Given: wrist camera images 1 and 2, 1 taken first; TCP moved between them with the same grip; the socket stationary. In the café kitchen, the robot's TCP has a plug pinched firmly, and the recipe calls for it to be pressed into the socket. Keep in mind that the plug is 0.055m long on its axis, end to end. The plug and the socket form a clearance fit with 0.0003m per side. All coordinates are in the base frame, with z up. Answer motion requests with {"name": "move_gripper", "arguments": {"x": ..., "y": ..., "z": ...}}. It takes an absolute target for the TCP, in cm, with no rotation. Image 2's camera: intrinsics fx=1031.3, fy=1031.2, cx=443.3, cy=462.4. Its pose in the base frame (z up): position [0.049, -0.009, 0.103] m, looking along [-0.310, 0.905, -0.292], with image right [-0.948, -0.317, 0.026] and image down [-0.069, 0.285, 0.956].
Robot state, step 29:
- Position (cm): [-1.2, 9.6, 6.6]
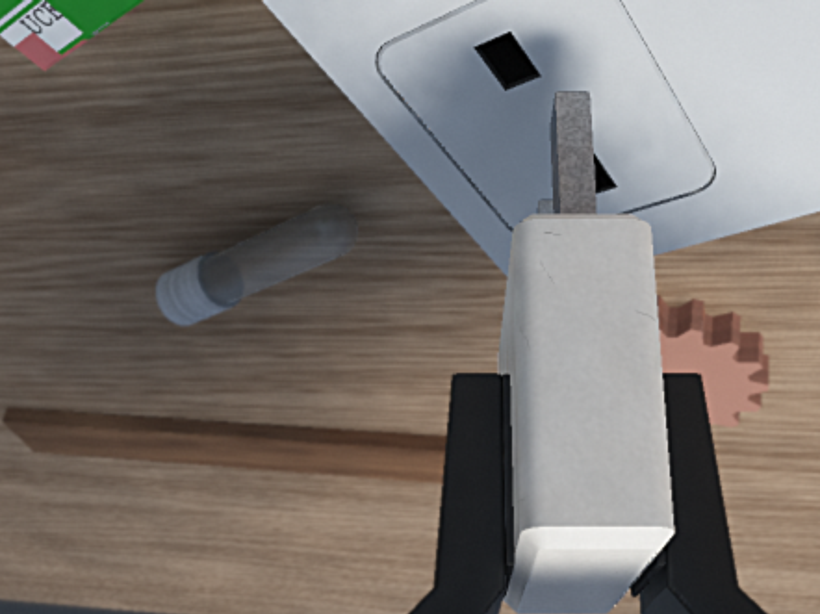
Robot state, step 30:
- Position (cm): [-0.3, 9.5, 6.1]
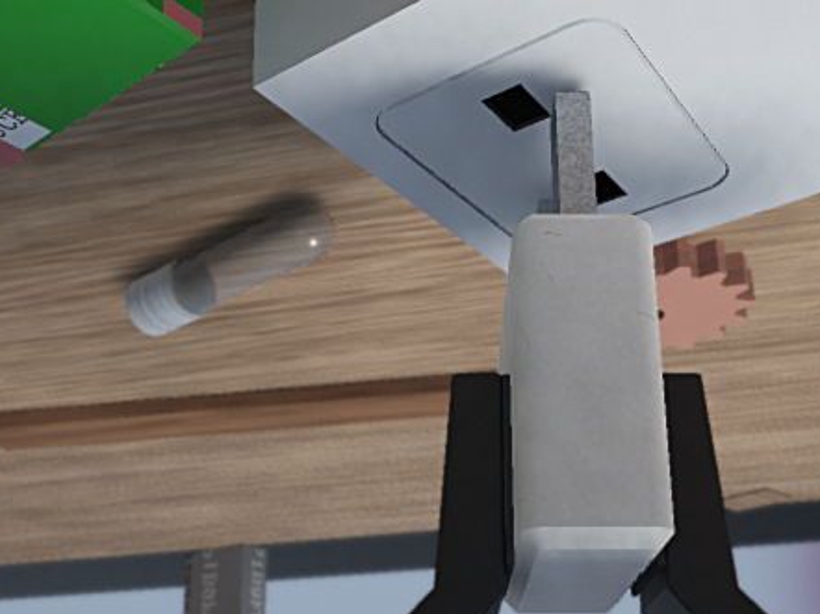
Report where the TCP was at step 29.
[-1.2, 9.6, 6.6]

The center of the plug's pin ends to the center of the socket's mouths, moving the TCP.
{"name": "move_gripper", "arguments": {"x": -0.3, "y": 9.5, "z": 5.9}}

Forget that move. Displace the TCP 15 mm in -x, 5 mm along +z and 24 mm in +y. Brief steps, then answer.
Now at [-0.3, 9.5, 6.1]
Move by [-1.5, 2.4, 0.5]
x: -0.3 - 1.5 = -1.8
y: 9.5 + 2.4 = 11.9
z: 6.1 + 0.5 = 6.6
Final answer: {"name": "move_gripper", "arguments": {"x": -1.8, "y": 11.9, "z": 6.6}}
